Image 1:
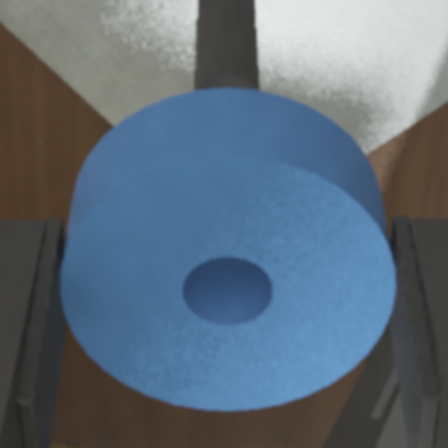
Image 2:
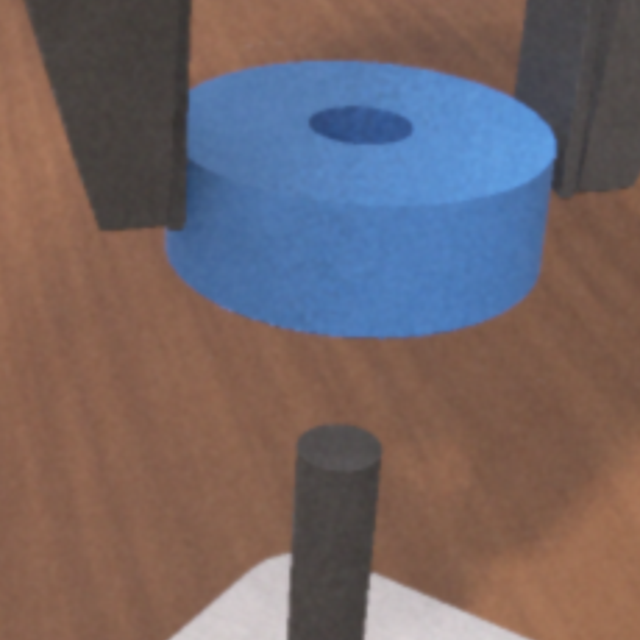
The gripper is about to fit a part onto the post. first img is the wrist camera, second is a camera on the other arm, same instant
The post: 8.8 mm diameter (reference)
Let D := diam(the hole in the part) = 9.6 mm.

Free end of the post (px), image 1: [227, 103]
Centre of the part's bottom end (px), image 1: [227, 215]
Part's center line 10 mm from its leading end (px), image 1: [227, 275]
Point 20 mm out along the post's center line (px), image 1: [227, 199]
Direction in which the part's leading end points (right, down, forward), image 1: [0.00, -0.49, 0.87]
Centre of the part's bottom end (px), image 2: [353, 247]
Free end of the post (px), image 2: [339, 447]
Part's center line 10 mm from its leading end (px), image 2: [359, 149]
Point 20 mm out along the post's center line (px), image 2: [351, 272]
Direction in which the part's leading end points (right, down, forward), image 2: [-0.04, 0.84, 0.54]
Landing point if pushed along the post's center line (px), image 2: [339, 447]
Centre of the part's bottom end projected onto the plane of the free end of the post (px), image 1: [226, 104]
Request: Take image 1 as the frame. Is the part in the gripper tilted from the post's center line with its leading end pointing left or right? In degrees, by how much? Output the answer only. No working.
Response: 0°
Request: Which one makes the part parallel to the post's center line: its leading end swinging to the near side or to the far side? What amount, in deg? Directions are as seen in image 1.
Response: 0°
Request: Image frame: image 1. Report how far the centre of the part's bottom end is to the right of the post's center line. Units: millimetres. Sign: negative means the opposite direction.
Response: 0
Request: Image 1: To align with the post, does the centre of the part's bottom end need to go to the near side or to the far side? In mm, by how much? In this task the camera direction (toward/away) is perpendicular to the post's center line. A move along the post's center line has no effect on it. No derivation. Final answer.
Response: 0 mm
